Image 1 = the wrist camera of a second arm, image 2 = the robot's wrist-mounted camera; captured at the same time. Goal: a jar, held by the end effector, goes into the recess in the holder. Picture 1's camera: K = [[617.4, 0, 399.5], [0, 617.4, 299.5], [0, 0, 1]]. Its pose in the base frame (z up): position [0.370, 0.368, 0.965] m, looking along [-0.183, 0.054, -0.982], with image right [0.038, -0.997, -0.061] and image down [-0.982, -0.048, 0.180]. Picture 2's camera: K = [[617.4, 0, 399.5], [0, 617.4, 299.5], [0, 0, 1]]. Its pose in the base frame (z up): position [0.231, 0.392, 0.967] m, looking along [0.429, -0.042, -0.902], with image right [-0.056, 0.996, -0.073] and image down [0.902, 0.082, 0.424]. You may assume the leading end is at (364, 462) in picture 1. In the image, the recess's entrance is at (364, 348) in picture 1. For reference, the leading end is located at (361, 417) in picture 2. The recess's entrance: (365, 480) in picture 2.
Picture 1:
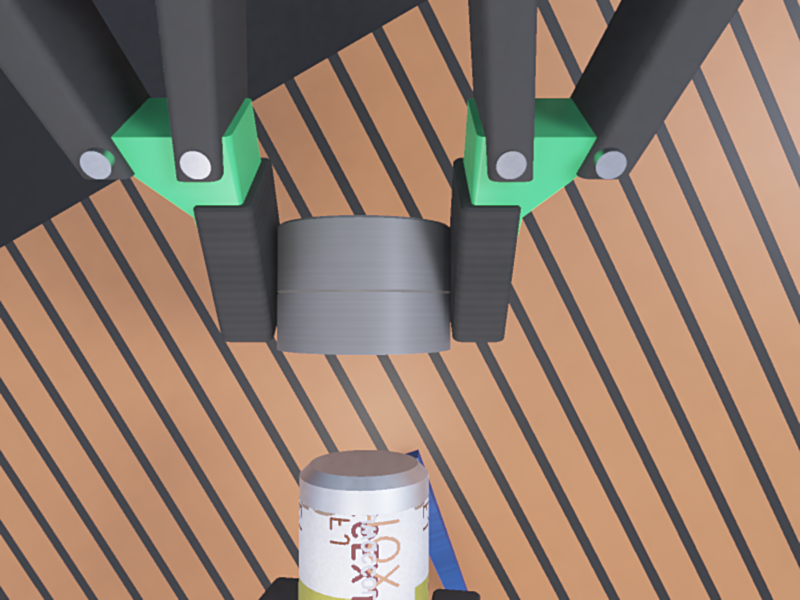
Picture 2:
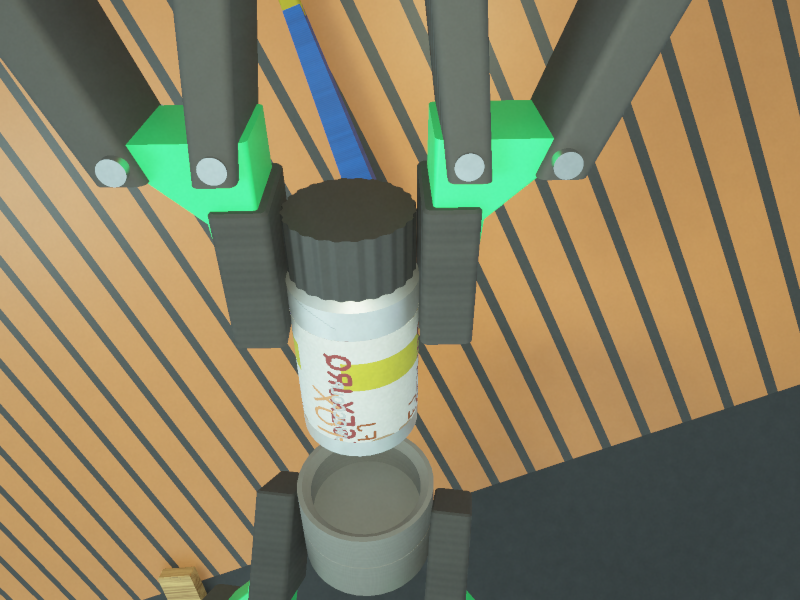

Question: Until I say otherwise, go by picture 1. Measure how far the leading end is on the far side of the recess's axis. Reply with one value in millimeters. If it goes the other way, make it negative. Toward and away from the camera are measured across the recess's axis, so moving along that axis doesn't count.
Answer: 0.0
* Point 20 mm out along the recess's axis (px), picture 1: (364, 449)
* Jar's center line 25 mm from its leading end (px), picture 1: (364, 589)
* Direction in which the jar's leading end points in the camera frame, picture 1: [0.00, -1.00, 0.01]
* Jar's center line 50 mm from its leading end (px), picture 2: (349, 225)
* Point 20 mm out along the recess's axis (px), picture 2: (362, 425)
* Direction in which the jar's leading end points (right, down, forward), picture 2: [0.01, 0.81, 0.59]
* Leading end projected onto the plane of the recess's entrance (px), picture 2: (365, 480)
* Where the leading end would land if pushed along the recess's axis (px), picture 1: (364, 348)
